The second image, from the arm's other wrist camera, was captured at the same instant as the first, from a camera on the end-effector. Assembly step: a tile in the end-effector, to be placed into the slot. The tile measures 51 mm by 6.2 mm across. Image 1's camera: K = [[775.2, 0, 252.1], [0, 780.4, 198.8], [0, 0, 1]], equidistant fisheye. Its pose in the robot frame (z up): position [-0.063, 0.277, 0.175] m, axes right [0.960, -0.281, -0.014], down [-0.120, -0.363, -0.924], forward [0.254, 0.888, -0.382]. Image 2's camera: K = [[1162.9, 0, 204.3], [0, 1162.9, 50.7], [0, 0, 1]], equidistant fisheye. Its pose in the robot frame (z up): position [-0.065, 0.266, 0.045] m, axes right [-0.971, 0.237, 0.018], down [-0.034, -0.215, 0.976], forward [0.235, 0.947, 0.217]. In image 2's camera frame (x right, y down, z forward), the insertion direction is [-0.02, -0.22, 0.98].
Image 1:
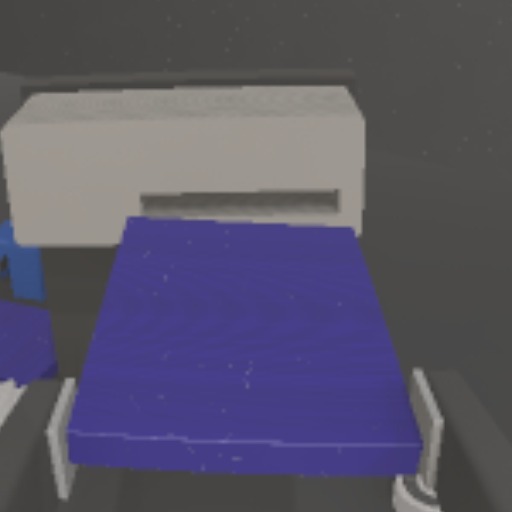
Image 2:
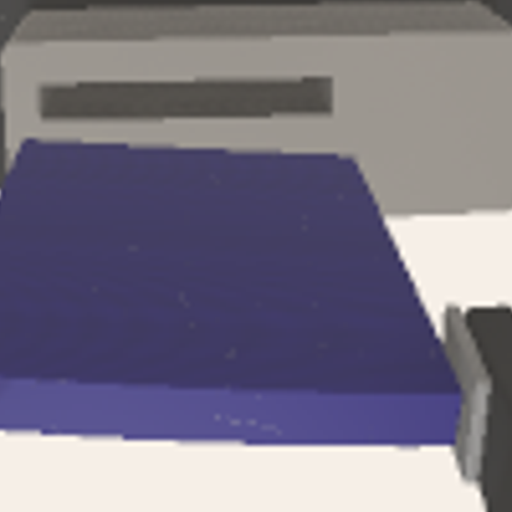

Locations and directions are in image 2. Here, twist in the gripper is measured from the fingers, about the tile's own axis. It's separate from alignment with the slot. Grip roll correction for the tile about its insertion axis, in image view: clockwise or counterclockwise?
counterclockwise
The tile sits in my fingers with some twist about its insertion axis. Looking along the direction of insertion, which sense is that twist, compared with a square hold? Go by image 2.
Clockwise
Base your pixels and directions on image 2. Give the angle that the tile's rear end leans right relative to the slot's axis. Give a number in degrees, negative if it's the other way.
0.0
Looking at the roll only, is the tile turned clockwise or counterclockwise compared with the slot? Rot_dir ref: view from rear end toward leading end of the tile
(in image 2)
clockwise
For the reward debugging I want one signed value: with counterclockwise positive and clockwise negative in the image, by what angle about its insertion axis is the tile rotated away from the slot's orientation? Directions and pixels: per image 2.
-4.5°
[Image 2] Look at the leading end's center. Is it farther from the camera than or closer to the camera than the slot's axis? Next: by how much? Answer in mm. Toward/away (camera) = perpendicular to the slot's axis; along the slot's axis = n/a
3.7 mm farther
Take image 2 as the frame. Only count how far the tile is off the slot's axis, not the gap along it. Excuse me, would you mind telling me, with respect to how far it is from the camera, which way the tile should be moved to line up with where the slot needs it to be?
Nearer the camera
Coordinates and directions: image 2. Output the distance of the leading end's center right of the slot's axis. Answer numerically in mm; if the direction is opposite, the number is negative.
0.1
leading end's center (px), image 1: [240, 234]
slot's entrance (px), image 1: [240, 204]
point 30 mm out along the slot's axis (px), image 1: [241, 256]
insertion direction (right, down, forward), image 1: [-0.02, -0.38, 0.92]
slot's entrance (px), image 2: [185, 99]
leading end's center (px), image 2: [187, 166]
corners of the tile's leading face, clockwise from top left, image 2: [23, 138], [353, 155], [349, 192], [22, 176]
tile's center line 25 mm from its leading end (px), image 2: [189, 224]
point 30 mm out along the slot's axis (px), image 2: [186, 151]
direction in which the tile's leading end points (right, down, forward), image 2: [-0.02, -0.22, 0.98]
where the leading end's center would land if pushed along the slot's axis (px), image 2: [186, 120]
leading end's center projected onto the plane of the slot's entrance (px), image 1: [239, 190]
